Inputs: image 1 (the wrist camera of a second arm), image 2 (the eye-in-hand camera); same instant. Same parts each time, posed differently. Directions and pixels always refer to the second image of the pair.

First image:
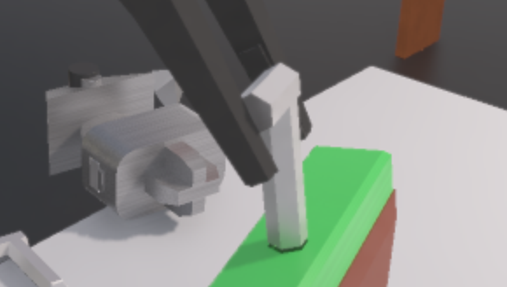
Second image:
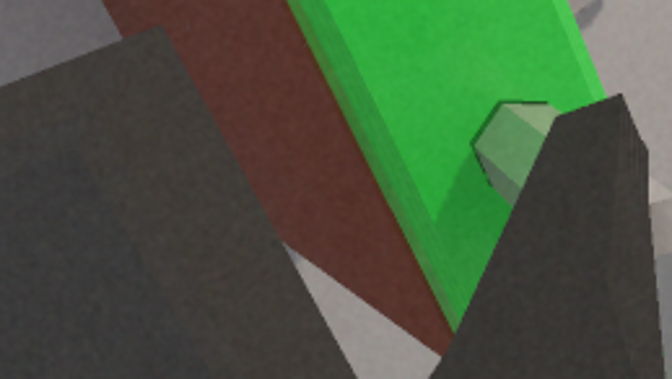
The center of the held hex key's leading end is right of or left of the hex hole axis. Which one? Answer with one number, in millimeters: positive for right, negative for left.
0.0
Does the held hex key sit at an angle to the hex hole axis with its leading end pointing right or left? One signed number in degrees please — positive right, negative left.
0
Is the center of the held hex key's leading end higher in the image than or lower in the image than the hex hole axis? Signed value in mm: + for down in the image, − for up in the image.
0.0
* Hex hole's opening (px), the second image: (518, 144)
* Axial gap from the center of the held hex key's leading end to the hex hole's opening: 0.6 mm

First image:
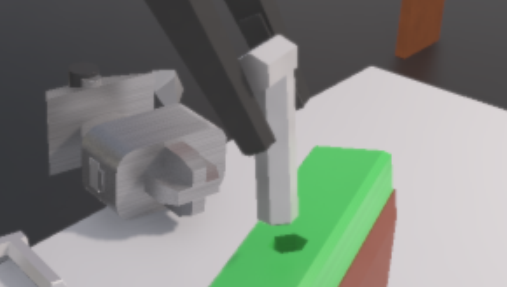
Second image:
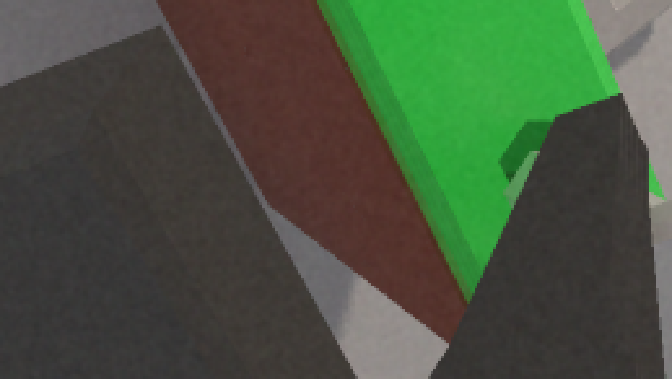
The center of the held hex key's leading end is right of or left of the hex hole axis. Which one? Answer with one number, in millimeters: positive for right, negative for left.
-1.5
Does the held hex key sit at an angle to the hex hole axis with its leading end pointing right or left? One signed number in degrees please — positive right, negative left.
2
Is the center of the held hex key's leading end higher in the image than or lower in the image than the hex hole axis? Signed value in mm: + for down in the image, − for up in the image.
1.2
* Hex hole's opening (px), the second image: (545, 162)
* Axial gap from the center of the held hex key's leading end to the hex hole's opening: 6.6 mm

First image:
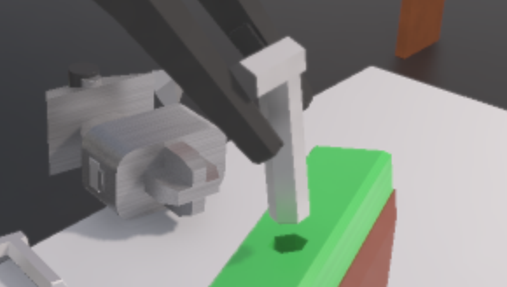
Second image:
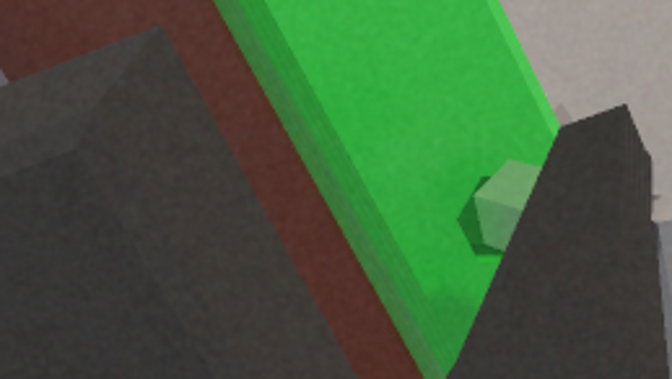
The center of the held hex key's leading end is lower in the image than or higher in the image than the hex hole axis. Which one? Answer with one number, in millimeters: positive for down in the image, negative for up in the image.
-1.5
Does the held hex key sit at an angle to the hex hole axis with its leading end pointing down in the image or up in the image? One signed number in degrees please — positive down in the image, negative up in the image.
1
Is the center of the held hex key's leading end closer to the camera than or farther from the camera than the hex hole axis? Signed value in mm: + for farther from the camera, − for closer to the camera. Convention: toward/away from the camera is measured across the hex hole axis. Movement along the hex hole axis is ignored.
-1.6
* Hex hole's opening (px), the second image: (503, 219)
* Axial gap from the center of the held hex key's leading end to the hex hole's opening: 6.0 mm

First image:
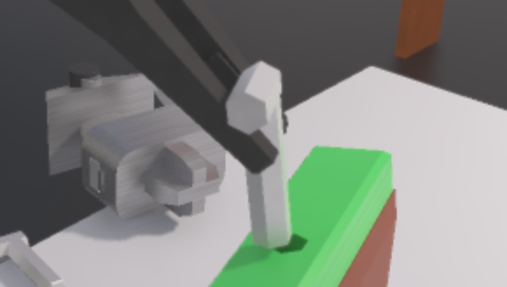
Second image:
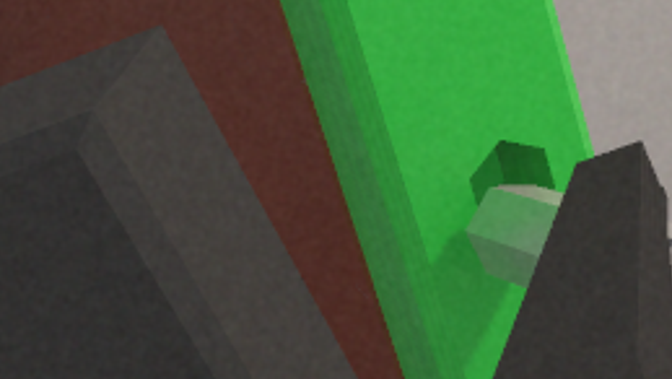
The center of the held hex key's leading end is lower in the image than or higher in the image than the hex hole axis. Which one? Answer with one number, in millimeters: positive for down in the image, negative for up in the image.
4.1
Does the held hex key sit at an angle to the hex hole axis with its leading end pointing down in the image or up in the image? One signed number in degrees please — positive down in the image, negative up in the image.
0
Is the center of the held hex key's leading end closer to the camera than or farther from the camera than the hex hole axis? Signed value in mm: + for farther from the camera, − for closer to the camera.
-0.4
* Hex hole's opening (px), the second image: (514, 187)
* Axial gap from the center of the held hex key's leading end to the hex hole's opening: 2.0 mm
